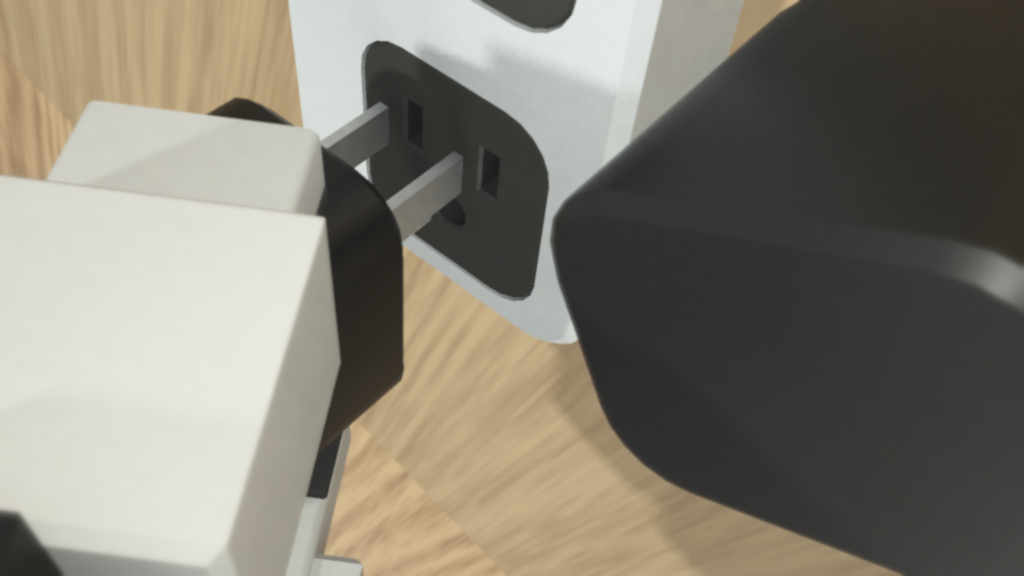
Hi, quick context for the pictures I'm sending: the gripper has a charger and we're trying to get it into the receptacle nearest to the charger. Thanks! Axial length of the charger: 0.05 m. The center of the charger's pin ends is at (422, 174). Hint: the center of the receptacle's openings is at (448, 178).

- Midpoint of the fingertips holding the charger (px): (246, 298)
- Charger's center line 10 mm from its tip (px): (367, 214)
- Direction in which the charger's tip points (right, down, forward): [0.64, -0.57, 0.52]
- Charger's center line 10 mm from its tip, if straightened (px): (368, 215)
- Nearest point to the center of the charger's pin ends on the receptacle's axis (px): (441, 184)
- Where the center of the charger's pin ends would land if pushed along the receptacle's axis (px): (429, 168)

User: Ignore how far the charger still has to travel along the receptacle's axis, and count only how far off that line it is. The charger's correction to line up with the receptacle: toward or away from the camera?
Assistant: Toward

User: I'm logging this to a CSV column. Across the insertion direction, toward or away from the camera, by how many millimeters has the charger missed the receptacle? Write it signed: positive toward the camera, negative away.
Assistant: -2.3

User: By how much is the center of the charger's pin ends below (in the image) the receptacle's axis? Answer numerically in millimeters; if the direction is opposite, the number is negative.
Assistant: -2.5

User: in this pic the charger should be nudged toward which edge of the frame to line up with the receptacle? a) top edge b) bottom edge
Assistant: b
